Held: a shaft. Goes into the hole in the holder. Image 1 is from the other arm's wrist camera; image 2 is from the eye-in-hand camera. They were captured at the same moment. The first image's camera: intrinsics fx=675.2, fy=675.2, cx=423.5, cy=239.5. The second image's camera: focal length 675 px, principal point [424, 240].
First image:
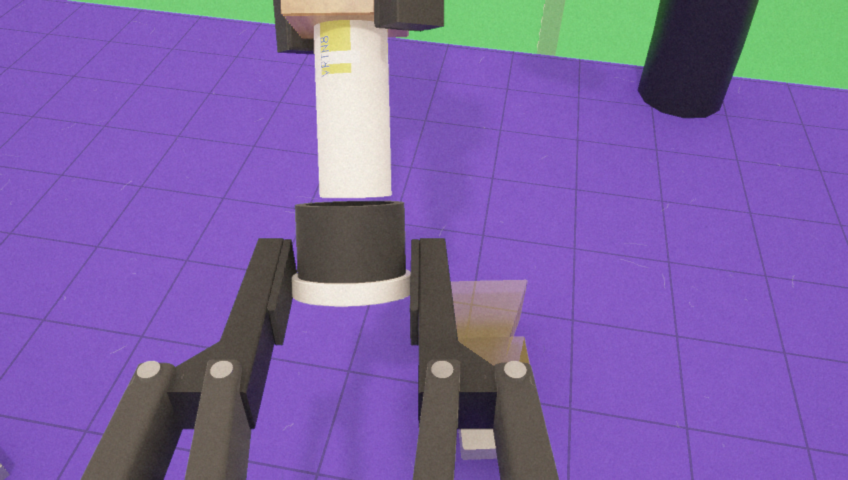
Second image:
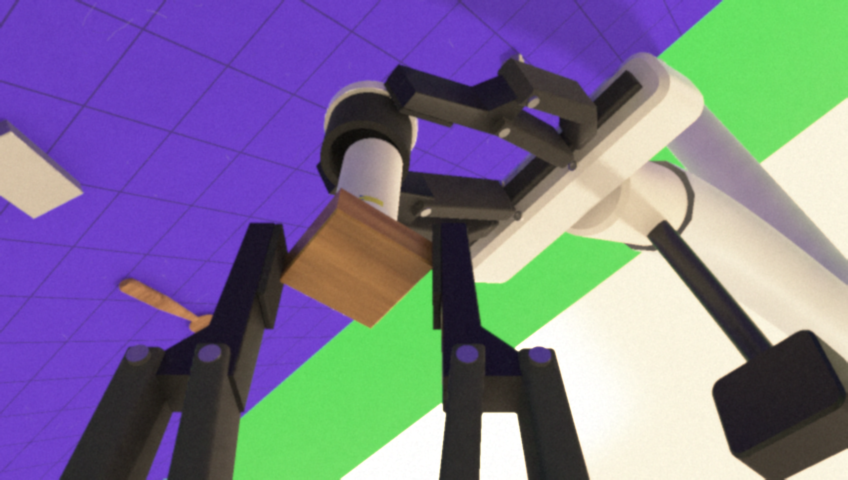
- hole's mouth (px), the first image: [350, 203]
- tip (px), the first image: [355, 195]
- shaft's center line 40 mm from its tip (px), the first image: [351, 36]
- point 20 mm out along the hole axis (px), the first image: [347, 125]
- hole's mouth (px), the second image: [364, 160]
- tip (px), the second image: [373, 163]
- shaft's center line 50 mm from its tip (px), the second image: [355, 270]
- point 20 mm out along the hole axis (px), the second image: [358, 197]
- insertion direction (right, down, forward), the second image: [0.03, -0.63, 0.78]
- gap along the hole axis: 2.1 mm
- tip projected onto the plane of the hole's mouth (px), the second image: [373, 160]
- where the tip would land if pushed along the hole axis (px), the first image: [355, 203]
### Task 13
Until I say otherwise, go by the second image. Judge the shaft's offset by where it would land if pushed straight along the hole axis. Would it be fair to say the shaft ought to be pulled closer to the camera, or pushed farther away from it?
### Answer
pushed
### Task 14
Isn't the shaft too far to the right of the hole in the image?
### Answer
Yes
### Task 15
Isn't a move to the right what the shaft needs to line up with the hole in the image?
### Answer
No
